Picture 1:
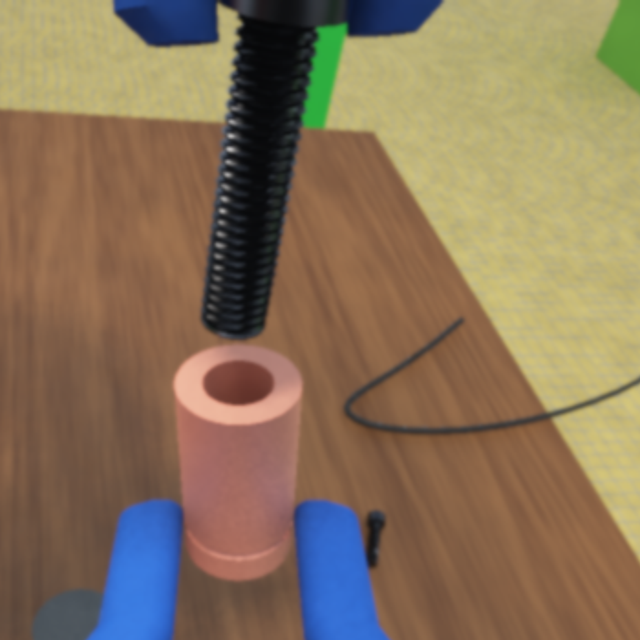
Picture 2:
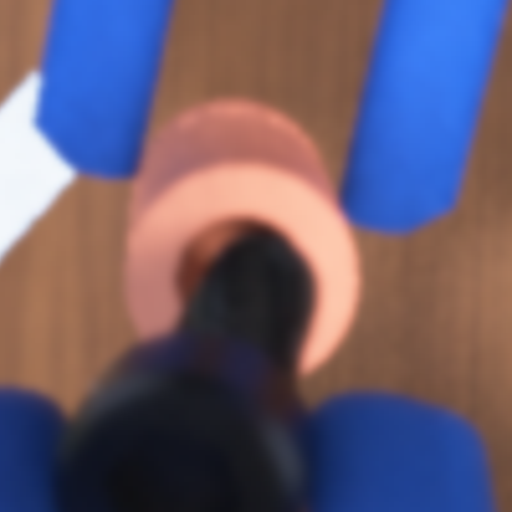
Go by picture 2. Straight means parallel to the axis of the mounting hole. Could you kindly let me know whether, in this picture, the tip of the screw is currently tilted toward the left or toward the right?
The tip is tilted toward the right.

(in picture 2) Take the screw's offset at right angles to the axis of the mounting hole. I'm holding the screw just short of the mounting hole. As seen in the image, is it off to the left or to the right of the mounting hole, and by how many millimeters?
To the right, 0.8 mm

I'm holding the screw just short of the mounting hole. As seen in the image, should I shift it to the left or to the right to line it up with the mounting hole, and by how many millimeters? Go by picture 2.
To the left, 0.8 mm

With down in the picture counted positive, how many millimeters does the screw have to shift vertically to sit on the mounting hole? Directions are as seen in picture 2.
1.4 mm

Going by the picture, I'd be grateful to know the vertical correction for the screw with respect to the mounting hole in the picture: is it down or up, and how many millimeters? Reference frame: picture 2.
Down, 1.4 mm
